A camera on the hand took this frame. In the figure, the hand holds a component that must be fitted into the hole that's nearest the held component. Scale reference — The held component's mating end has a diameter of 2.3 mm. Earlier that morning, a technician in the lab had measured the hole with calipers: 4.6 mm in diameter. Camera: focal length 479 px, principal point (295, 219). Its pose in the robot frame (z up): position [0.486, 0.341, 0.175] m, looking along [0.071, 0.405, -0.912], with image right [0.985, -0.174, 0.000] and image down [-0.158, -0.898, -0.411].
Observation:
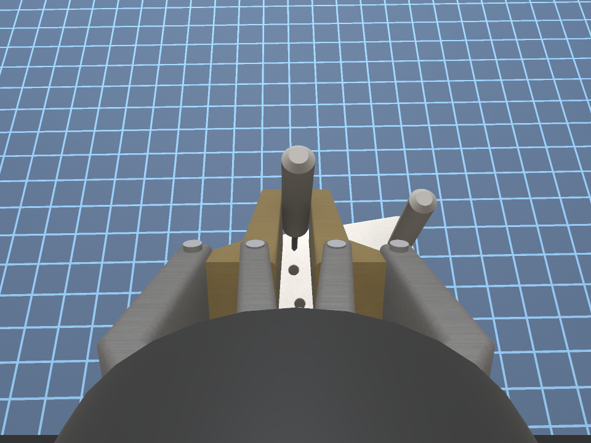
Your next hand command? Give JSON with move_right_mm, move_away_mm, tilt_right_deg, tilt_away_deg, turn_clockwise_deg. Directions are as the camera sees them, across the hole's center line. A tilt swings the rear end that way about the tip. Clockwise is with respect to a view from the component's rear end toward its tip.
{"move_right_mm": -0.3, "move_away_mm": -2.8, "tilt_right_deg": -1, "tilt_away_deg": -2, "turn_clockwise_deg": 0}
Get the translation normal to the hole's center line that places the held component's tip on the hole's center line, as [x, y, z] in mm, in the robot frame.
[-0.7, -2.7, 0.0]
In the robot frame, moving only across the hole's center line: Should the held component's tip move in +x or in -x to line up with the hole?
-x
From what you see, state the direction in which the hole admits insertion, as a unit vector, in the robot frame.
[0.00, 0.00, -1.00]
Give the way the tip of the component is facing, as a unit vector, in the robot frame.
[-0.03, -0.03, -1.00]
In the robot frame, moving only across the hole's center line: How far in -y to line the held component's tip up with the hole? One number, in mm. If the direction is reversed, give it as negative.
3
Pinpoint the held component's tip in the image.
(294, 250)
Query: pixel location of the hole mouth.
(293, 270)
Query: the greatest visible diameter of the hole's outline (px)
11 px
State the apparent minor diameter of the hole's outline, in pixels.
10 px
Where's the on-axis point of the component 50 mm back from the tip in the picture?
(297, 188)
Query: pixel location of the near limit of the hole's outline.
(293, 275)
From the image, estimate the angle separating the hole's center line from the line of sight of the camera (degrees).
18 degrees
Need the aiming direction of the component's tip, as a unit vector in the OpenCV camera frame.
[-0.02, 0.44, 0.90]
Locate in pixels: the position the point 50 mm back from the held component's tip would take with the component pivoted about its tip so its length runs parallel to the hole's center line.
(293, 193)
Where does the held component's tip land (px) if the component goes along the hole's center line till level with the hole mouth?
(294, 264)
